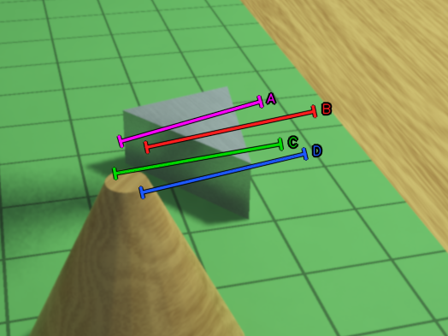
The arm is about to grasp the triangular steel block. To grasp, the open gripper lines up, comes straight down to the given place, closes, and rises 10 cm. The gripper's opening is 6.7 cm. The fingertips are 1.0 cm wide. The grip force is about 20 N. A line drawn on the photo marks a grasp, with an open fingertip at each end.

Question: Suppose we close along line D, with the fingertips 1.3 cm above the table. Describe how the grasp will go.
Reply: It's held firmly, and lifts cleanly.
